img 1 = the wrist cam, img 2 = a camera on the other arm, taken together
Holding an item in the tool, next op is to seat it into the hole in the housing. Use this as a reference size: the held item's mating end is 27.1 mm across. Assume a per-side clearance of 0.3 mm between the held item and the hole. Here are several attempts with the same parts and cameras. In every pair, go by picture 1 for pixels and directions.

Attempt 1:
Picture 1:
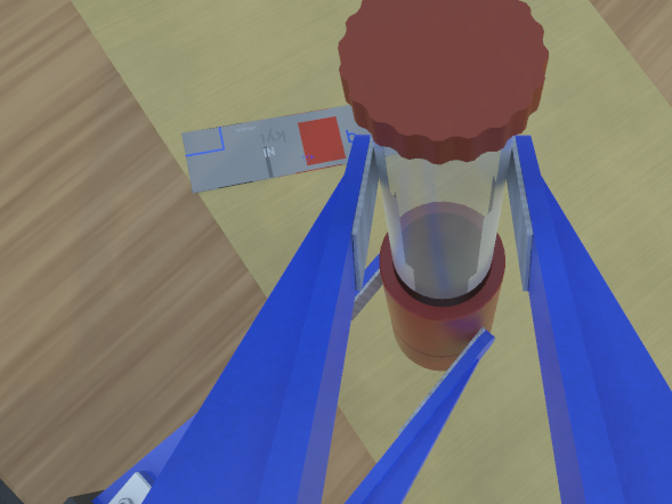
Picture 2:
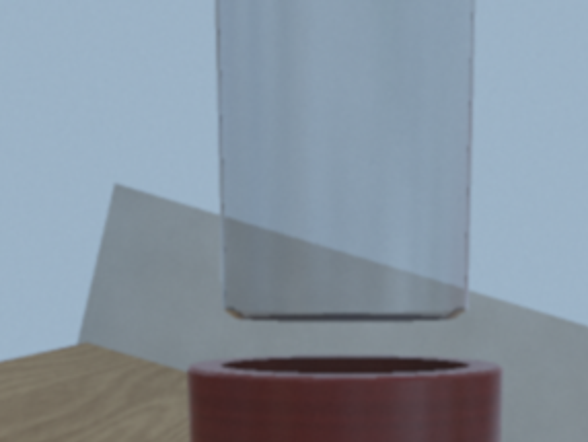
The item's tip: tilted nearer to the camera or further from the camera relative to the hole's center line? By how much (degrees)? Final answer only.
0°

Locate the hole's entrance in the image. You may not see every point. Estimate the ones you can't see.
(442, 258)

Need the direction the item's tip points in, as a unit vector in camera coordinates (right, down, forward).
[0.00, 0.47, 0.88]

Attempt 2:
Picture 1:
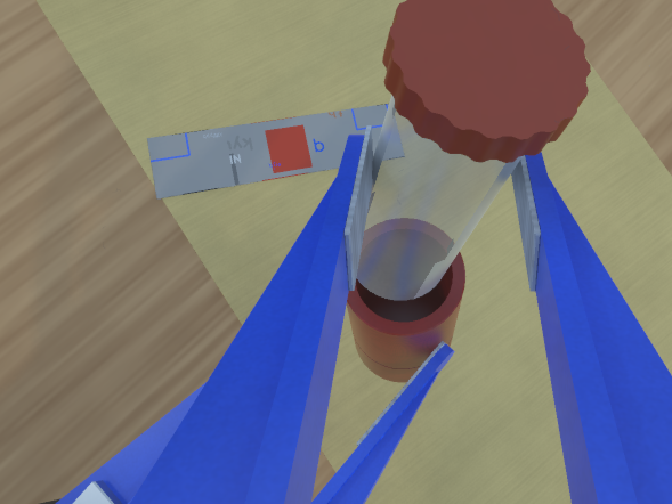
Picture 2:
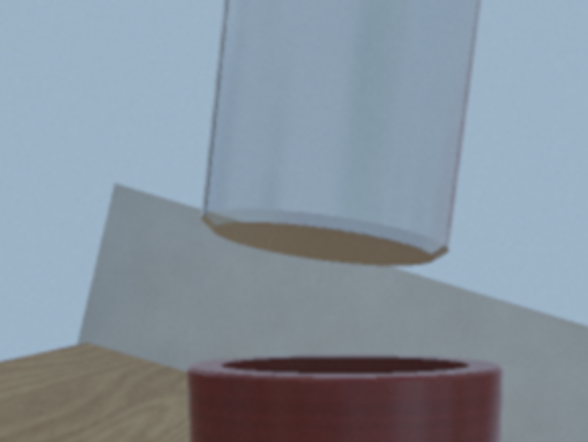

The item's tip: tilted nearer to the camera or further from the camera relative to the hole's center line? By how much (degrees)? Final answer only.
nearer, 1°

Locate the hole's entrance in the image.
(404, 274)

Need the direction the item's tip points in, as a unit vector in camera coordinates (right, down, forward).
[-0.23, 0.48, 0.85]

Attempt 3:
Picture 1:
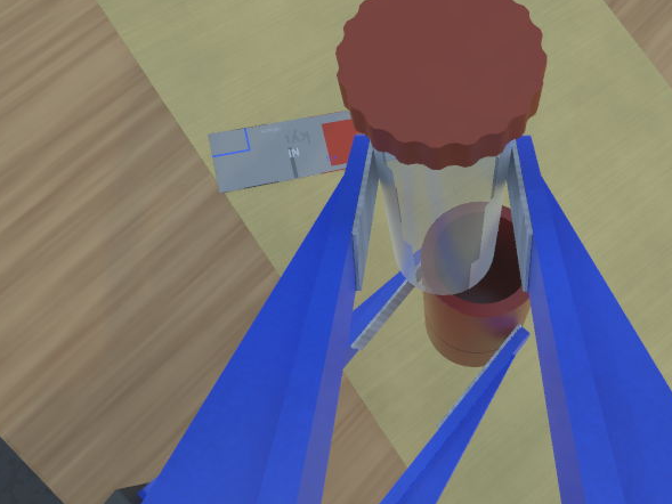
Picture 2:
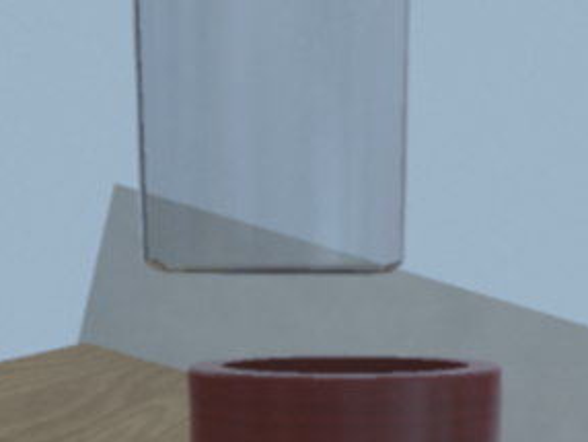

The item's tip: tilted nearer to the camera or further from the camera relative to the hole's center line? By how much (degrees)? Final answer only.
further, 1°

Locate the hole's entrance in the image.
(482, 256)

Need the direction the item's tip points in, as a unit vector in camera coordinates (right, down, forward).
[0.00, 0.45, 0.89]
